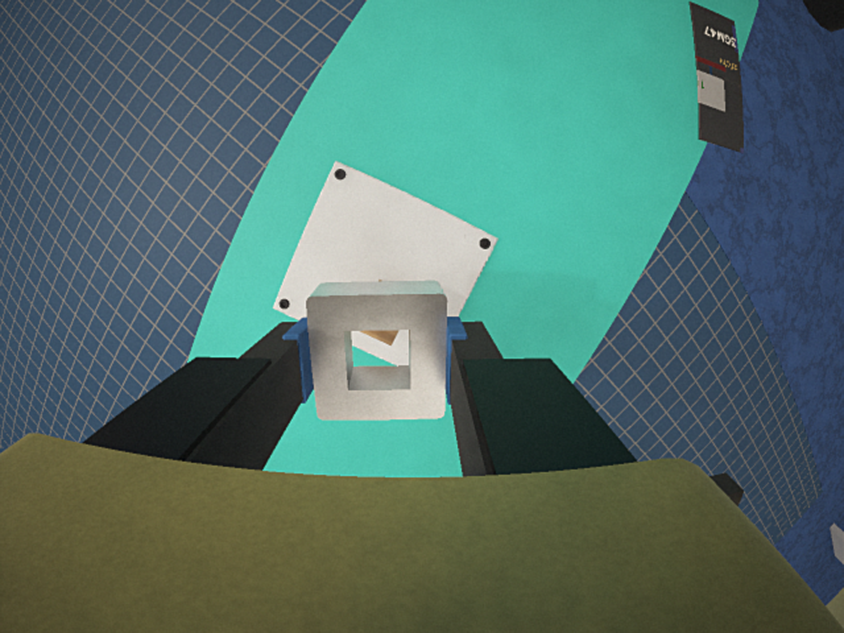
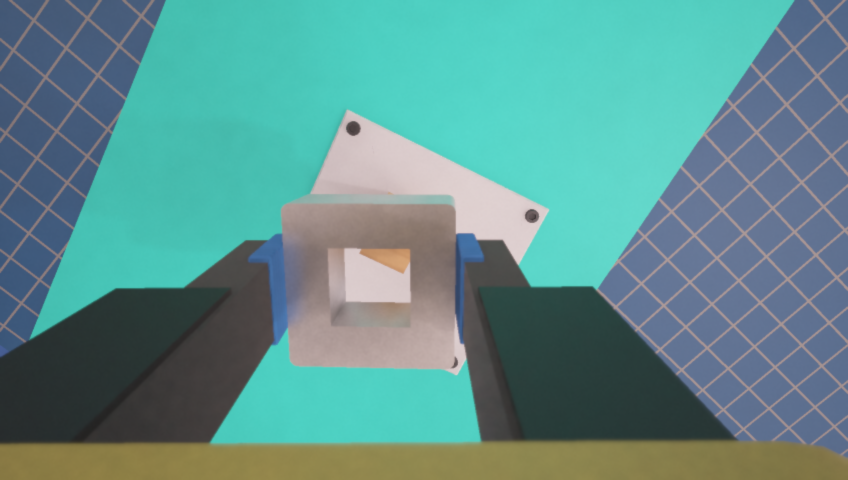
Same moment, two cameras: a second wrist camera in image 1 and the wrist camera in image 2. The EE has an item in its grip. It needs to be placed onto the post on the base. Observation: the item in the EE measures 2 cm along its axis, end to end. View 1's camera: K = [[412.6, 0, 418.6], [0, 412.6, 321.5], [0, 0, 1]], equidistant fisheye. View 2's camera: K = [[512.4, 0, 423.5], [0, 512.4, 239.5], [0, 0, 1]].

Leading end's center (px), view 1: [380, 339]
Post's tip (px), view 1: [381, 320]
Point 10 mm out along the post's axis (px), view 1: [379, 327]
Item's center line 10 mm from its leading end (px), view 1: [379, 349]
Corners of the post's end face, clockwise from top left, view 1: [371, 294], [408, 311], [391, 346], [355, 329]
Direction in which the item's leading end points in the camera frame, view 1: [-0.06, -0.30, 0.95]
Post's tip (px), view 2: [391, 242]
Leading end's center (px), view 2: [380, 268]
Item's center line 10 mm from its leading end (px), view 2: [375, 277]
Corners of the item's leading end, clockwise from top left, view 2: [302, 193], [455, 194], [453, 339], [310, 336]
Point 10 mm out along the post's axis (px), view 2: [389, 250]
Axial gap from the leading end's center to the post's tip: 27.9 mm
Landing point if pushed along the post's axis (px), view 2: [387, 243]
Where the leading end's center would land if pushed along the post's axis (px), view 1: [385, 319]
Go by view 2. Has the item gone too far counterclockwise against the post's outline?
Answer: Yes
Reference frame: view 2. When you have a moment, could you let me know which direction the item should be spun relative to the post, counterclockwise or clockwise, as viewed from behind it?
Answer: Clockwise
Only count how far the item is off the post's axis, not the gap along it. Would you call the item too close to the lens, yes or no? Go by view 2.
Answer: No
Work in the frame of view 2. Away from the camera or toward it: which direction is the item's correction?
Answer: Toward the camera.
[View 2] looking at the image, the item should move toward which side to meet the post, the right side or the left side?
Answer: the right side
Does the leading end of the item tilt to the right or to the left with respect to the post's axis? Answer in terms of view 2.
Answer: Right
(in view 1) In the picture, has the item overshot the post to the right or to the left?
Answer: It has overshot to the right.
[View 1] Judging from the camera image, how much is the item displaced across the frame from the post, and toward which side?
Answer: 1.3 mm toward the right
